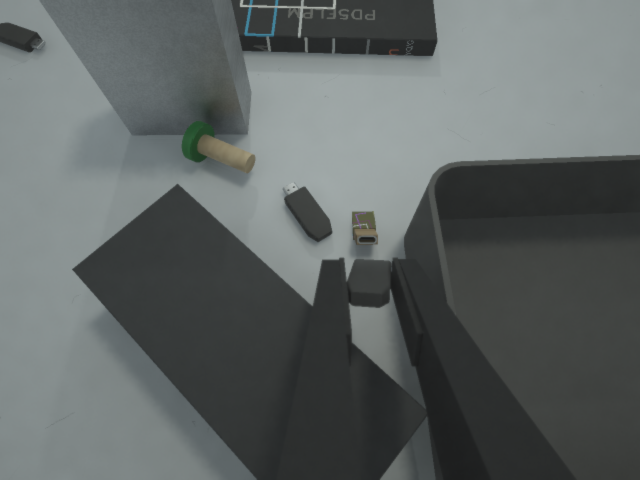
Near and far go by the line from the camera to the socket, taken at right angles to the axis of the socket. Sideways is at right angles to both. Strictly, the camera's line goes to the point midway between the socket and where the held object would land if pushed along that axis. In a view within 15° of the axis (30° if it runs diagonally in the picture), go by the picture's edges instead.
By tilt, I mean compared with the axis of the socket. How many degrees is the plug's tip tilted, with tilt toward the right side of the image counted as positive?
10°

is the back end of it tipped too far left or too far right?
left

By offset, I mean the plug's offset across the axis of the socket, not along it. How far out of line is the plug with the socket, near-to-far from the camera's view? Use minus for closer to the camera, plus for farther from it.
-3.3 mm

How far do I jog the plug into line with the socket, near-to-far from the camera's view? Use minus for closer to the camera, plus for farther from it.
+3.3 mm

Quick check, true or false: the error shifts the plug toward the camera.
True

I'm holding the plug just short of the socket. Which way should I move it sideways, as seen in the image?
Right.

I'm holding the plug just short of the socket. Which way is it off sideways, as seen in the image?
Left.

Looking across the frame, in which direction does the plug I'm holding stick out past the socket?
To the left.

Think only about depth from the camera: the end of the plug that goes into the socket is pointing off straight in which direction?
Away from the camera

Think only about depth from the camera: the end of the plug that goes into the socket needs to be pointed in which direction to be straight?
Toward the camera

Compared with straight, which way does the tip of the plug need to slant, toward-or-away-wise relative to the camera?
Toward the camera
